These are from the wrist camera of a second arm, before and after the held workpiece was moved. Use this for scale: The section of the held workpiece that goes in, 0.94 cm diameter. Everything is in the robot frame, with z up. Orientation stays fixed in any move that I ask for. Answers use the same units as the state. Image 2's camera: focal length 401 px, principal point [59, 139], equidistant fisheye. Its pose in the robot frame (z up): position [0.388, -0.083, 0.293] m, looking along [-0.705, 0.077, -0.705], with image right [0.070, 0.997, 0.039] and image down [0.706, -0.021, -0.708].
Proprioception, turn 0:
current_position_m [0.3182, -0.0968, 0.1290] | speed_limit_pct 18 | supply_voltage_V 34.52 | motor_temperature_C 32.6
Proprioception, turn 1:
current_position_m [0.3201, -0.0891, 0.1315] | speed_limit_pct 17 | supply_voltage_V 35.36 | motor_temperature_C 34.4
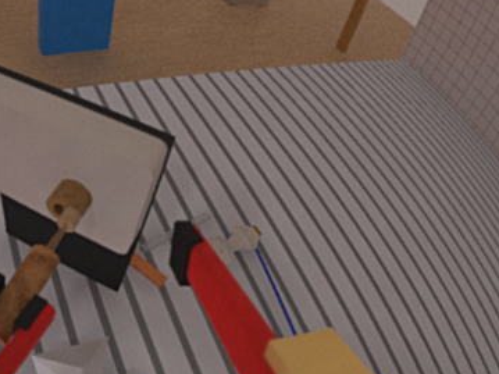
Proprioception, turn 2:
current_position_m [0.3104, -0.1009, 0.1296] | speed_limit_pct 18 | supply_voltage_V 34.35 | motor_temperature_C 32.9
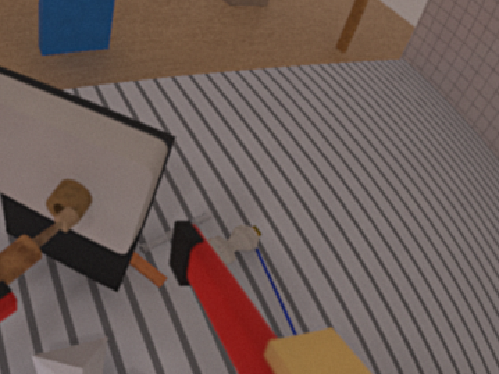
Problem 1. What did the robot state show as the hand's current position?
[0.3104, -0.1009, 0.1296]

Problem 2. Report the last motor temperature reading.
32.9 C
